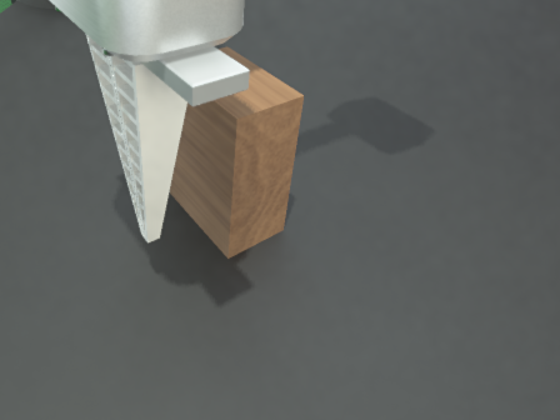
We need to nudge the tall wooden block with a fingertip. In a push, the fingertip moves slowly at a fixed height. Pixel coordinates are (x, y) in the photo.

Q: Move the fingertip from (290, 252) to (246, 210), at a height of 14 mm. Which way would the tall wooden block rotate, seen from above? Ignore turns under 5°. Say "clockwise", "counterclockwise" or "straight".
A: straight
